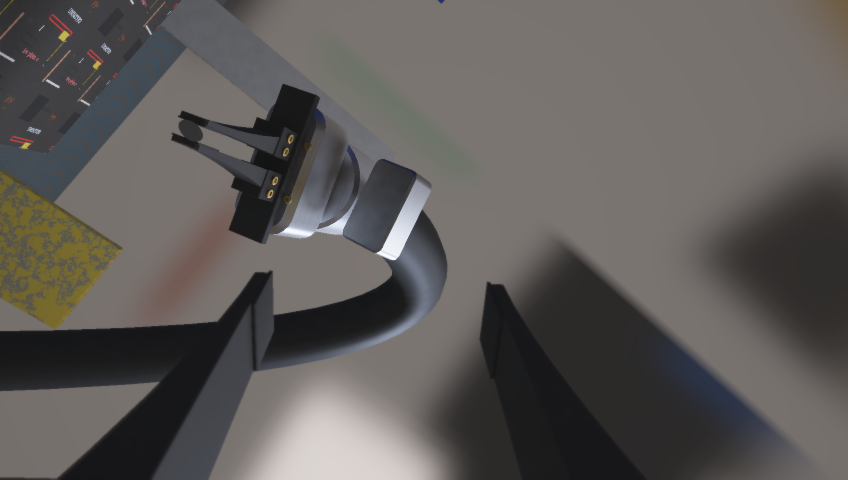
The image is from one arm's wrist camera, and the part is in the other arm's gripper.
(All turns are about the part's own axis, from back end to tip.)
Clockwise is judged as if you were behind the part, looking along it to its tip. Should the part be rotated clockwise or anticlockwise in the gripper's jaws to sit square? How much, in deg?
clockwise, 21°

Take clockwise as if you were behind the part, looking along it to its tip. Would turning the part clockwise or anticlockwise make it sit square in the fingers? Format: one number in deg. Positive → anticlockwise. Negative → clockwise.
-21

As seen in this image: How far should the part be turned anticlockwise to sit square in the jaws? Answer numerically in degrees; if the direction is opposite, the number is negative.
21
